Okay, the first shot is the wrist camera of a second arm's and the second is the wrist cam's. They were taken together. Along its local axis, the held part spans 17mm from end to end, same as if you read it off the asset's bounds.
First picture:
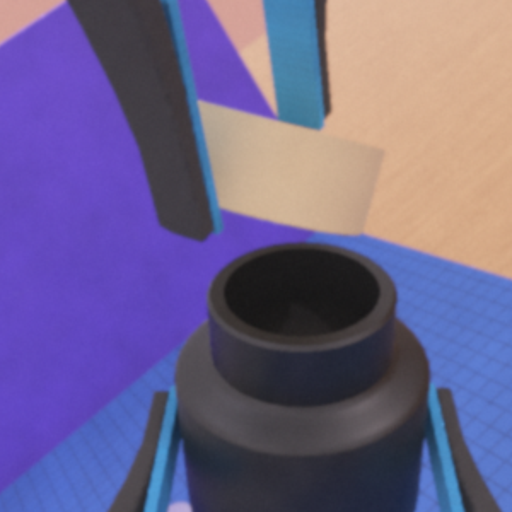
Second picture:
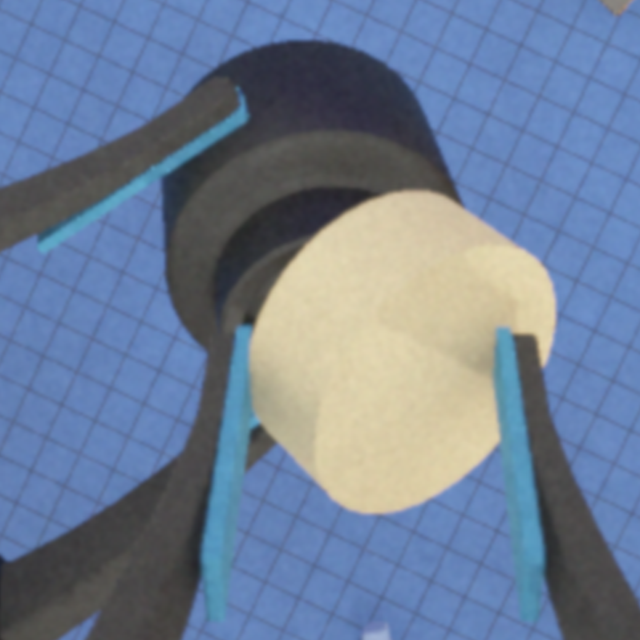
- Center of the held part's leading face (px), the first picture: (256, 205)
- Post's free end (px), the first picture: (301, 288)
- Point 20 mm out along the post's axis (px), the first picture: (301, 199)
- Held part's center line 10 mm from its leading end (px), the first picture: (269, 156)
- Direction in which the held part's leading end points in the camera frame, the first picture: [-0.25, 0.95, 0.17]
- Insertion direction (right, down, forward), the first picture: [0.00, 0.83, 0.56]
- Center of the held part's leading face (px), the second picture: (369, 320)
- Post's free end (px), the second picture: (336, 331)
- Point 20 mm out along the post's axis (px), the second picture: (355, 413)
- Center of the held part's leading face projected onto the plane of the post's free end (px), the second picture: (355, 267)
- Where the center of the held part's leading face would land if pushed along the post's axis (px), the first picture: (259, 264)
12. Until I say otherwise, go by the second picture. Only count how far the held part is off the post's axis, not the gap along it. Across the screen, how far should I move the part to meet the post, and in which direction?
5.4 mm to the left
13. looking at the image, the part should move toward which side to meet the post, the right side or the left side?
the left side
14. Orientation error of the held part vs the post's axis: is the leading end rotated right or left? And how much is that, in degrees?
Left, 27 deg
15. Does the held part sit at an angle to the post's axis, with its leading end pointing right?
No
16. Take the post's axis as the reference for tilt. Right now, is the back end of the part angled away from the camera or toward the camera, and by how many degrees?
Away from the camera, 7 degrees
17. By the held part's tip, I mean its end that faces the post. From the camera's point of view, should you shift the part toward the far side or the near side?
The far side
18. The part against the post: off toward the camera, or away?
toward the camera
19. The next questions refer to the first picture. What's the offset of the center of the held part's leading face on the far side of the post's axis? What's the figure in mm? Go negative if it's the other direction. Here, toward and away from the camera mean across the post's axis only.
9.4
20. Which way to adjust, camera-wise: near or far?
Near.
